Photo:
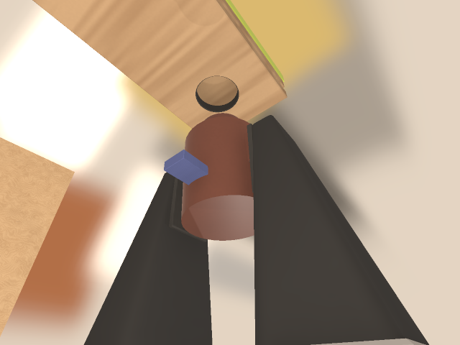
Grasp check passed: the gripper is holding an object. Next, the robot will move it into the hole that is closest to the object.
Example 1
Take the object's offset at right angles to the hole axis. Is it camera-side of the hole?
Yes.
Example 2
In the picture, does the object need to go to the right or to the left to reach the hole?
It needs to go to the left.
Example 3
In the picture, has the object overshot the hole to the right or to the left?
It has overshot to the right.
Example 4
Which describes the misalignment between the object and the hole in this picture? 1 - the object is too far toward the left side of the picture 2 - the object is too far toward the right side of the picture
2
